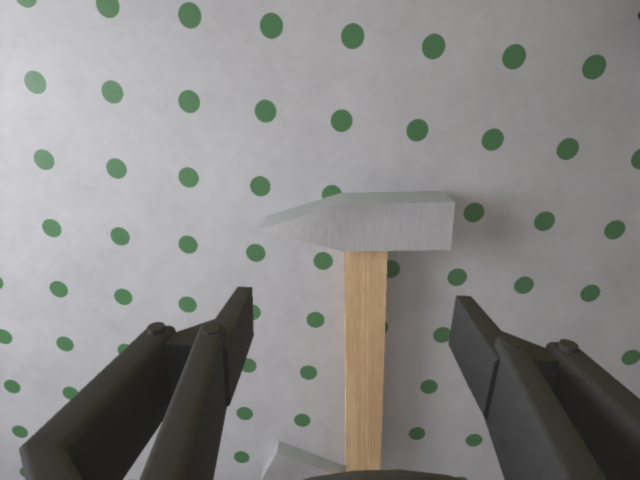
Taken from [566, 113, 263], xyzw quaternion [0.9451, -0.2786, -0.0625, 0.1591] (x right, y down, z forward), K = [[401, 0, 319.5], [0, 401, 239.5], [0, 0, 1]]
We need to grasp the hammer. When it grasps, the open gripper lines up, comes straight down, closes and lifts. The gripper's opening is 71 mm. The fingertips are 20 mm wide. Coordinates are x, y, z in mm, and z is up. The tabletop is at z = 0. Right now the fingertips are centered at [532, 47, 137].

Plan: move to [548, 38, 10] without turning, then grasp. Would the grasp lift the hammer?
No

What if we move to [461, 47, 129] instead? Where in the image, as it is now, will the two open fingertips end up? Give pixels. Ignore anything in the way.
[119, 383] and [290, 390]
